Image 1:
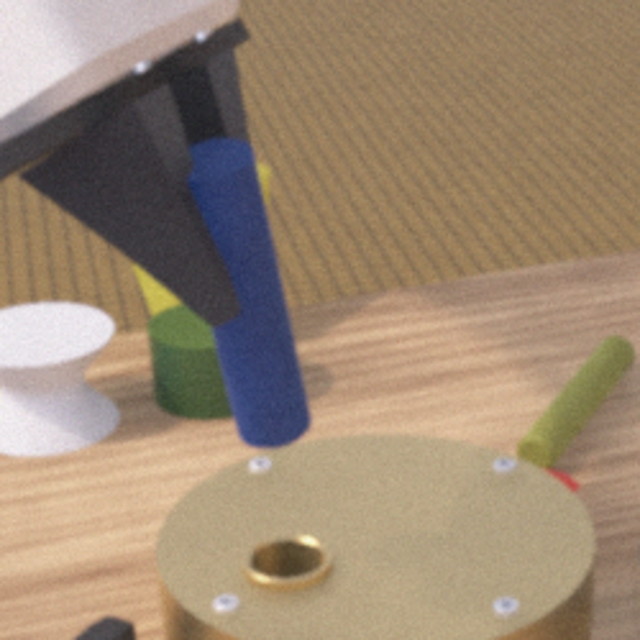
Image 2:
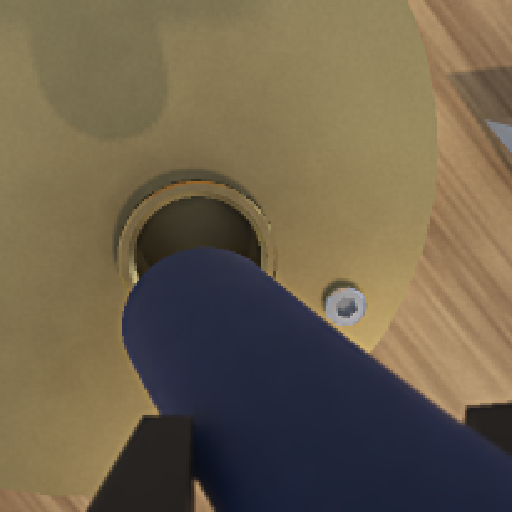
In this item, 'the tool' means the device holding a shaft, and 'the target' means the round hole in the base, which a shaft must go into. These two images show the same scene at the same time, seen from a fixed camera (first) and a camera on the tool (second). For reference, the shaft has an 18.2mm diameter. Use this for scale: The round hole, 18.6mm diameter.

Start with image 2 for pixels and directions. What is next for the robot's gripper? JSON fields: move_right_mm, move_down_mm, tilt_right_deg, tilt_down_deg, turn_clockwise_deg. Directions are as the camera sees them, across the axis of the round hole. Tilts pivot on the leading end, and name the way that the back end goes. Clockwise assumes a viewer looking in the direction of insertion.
{"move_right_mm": 0.3, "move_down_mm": -1.4, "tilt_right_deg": -12, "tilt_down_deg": -4, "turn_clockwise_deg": 0}
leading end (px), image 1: (274, 425)
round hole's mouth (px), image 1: (287, 556)
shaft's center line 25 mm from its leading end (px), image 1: (254, 340)
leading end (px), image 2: (202, 323)
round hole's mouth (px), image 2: (198, 258)
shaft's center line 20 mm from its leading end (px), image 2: (252, 382)
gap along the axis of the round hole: 36.5 mm
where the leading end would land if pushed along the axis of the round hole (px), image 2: (195, 267)
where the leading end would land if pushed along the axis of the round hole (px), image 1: (282, 555)
